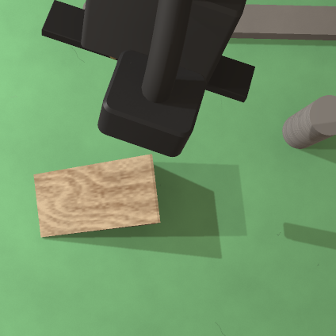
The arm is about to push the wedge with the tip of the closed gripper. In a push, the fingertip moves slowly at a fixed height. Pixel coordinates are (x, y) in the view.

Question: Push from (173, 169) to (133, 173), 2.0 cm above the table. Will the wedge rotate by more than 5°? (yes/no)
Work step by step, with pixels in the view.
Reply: In the view, it goes mostly left.
The center of mass is at (111, 196).
The push's line passes above the center of mass.
Pushing left, above the center of mass, turns it counterclockwise.
Answer: yes
